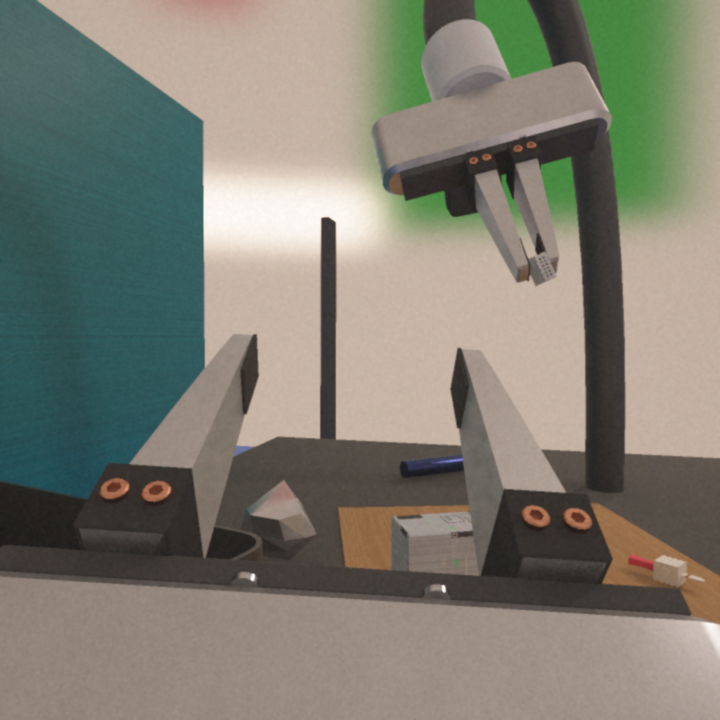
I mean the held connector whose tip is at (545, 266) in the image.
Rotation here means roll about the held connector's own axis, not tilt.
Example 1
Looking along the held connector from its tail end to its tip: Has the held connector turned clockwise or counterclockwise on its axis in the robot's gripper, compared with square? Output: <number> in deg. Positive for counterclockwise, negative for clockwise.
-11

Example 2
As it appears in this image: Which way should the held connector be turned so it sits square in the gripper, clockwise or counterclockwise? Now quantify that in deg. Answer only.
Clockwise, 11°
